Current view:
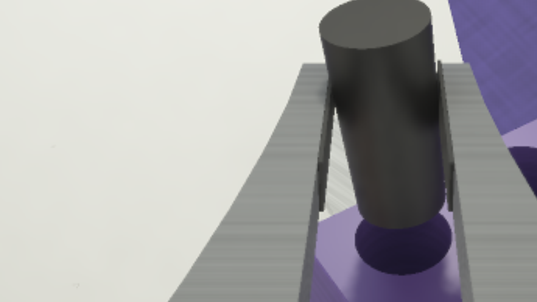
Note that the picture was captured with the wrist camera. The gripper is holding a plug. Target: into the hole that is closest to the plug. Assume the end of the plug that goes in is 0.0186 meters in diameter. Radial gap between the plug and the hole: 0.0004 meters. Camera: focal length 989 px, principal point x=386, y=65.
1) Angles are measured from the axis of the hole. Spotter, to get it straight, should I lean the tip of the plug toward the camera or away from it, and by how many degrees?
Away from the camera, 8°
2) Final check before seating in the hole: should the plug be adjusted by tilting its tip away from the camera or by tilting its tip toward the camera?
It should be adjusted by tilting its tip 8° away from the camera.
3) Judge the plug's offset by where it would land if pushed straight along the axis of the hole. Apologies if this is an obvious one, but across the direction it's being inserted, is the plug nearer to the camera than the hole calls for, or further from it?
further
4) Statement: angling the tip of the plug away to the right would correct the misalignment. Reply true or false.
false
